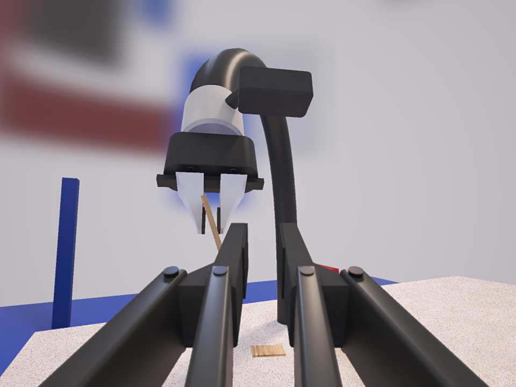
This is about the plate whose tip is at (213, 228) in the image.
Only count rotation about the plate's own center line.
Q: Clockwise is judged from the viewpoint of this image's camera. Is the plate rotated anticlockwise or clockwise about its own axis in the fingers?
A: Anticlockwise
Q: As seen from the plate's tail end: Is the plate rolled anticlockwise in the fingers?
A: No
